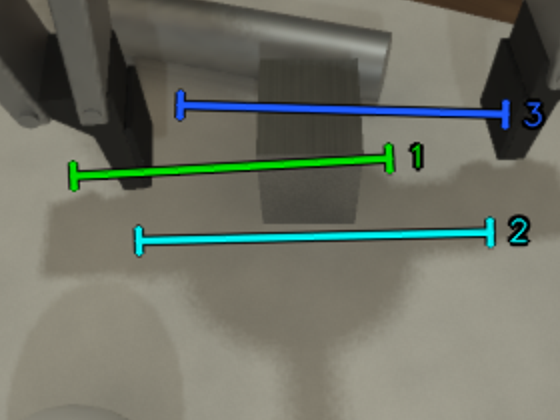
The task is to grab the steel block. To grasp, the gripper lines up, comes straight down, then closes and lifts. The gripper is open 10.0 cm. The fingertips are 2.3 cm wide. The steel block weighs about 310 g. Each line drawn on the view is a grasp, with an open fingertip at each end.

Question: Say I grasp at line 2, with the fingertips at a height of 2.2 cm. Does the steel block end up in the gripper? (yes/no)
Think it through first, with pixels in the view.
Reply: Open fingertips: (138, 240) and (490, 232)
Way in: clear.
Between the pads: nothing. They close 0.6 cm to the side of it.
Answer: no
